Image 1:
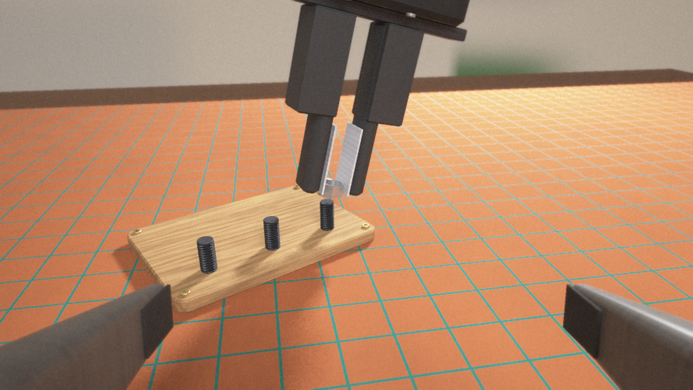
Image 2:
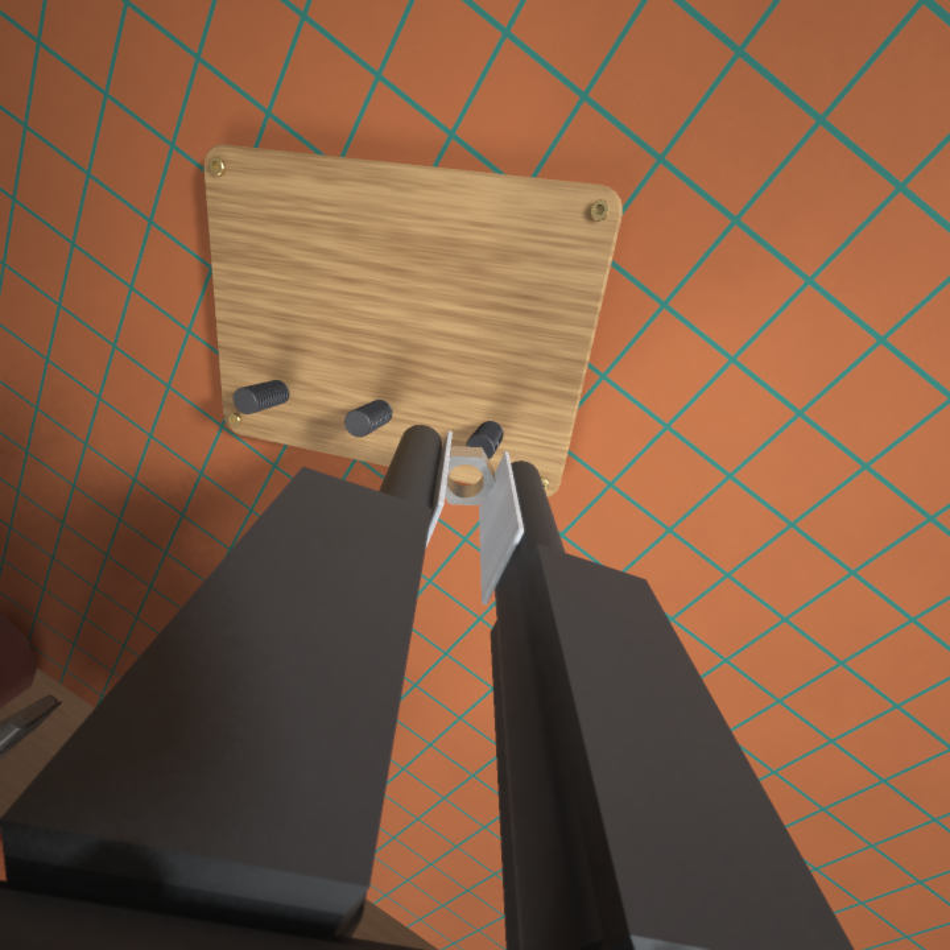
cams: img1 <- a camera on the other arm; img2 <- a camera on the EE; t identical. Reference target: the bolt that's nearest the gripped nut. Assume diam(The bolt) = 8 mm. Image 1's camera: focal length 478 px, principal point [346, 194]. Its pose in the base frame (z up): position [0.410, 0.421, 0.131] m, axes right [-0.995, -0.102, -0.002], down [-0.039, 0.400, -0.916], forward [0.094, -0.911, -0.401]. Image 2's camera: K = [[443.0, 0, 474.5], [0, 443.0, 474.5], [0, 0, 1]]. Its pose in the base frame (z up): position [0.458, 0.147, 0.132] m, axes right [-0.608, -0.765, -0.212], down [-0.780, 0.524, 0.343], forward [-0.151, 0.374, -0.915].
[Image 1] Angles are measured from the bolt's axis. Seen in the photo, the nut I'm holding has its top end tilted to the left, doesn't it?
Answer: No

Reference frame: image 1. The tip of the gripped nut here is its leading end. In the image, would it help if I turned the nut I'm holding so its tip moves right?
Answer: Yes

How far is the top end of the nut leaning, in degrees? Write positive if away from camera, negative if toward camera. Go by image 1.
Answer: +6°

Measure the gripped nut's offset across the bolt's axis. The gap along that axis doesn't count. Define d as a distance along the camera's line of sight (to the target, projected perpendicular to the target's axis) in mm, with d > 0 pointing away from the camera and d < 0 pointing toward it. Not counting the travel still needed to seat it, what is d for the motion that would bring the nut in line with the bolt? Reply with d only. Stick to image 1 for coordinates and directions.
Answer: 4.4

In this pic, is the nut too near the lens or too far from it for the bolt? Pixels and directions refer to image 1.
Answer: Too near

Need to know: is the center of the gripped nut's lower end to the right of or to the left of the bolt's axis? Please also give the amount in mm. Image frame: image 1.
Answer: right, 0.9 mm

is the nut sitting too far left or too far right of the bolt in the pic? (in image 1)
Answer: too far right

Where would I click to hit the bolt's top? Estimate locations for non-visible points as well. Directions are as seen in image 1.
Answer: [326, 201]

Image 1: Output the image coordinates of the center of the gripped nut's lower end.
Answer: [328, 194]

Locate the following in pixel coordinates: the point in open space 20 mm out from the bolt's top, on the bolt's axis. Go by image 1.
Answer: [326, 167]

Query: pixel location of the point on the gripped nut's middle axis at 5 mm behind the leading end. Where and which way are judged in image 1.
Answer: [330, 185]

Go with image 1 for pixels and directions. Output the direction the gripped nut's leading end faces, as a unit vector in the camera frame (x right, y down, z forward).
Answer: [-0.20, 0.93, 0.30]

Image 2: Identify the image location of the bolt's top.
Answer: [479, 449]

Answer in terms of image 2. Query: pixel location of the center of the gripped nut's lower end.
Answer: [465, 469]

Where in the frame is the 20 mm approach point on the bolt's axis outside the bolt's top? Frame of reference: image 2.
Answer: [461, 475]

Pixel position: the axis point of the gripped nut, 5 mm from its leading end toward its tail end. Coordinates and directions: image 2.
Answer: [465, 478]

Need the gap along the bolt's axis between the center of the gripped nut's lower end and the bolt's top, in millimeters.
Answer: 6.2 mm

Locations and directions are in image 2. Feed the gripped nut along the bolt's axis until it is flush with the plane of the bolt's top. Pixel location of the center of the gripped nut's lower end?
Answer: [471, 462]

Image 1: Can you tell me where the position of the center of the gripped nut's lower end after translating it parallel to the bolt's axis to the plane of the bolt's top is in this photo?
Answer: [328, 204]

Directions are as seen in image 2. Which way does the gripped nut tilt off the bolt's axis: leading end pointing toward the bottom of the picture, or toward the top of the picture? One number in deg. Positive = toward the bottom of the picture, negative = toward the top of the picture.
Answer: -4
